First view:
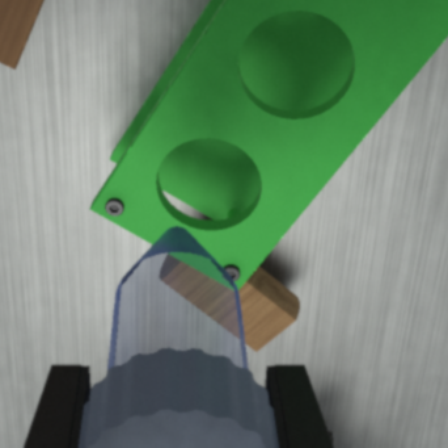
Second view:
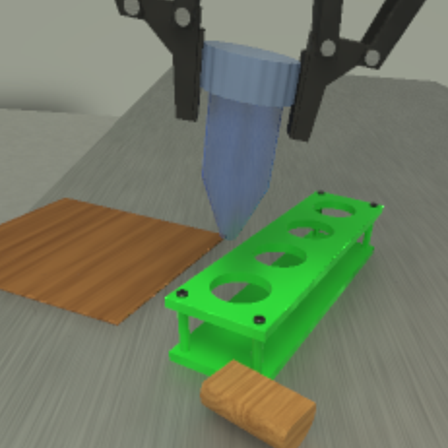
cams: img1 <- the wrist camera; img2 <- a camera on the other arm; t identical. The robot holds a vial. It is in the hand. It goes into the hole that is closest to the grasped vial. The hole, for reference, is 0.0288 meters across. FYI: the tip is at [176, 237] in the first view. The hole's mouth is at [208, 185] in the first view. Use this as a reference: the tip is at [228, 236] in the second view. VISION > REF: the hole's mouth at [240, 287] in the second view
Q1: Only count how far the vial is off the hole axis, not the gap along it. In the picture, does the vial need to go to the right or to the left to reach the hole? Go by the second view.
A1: It needs to go to the right.
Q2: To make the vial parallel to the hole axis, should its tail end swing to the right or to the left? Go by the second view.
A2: Left
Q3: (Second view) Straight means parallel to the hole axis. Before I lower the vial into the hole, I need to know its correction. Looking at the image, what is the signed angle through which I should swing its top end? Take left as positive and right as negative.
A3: 6°
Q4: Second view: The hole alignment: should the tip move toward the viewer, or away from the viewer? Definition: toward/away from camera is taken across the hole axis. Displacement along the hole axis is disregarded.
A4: Away
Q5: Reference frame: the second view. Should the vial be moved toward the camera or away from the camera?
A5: away from the camera
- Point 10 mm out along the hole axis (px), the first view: [205, 205]
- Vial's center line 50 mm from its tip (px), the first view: [178, 397]
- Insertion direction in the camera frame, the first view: [0.11, -0.42, 0.90]
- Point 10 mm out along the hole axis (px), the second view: [241, 267]
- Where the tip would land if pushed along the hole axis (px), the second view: [227, 287]
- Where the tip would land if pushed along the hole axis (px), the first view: [186, 186]
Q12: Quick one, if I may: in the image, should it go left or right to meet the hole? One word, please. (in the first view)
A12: right
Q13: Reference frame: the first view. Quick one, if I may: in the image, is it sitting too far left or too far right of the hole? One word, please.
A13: left
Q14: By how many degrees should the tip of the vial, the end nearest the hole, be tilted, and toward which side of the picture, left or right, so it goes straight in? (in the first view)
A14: 6° to the right
